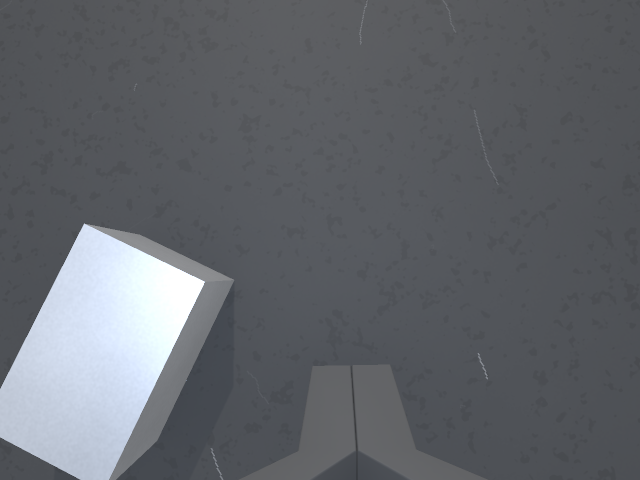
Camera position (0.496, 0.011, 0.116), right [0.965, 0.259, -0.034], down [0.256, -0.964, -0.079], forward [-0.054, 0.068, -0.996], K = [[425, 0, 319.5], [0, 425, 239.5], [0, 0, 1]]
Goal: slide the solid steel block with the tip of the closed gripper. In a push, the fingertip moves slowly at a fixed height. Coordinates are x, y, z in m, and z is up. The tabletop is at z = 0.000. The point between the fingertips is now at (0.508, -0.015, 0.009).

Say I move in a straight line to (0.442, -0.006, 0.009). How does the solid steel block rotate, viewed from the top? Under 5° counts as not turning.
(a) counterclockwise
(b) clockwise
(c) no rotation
a
